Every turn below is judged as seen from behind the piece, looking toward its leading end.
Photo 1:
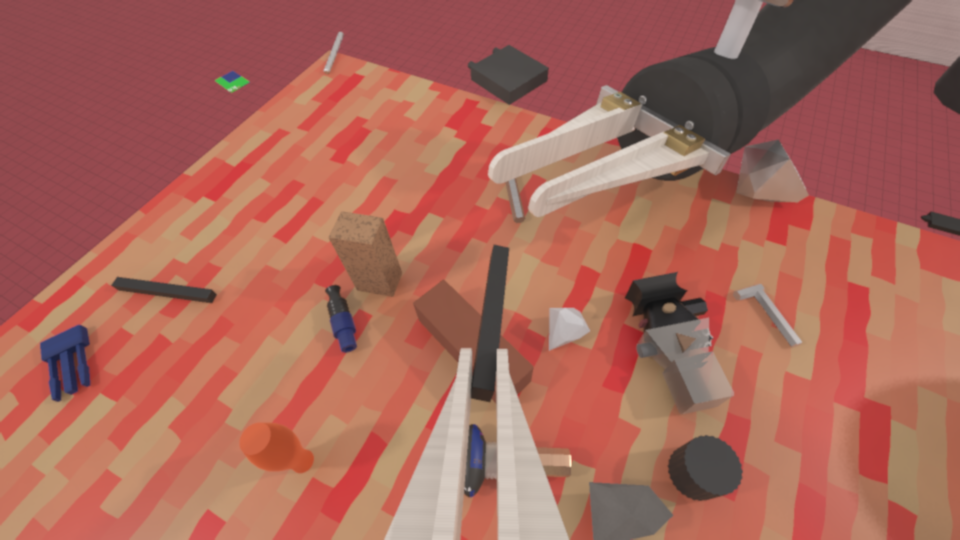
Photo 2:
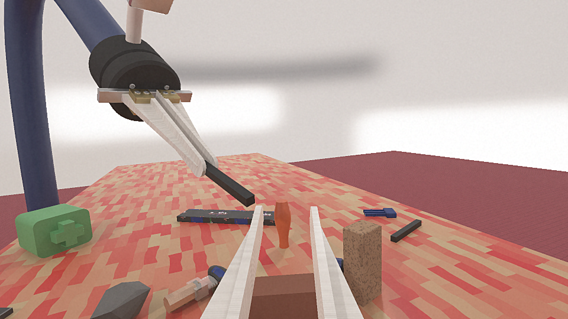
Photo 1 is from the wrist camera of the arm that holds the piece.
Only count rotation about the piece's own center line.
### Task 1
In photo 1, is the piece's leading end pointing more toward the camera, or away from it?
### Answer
away
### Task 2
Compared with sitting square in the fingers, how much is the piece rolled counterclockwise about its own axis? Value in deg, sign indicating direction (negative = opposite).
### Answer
-11.4
